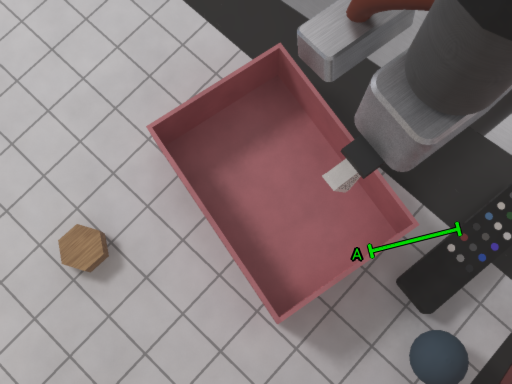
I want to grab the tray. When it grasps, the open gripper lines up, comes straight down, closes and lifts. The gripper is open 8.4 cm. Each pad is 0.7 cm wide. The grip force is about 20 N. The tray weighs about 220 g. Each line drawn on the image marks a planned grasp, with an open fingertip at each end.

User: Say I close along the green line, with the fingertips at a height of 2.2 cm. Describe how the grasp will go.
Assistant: A finger hits the tray on the way in.
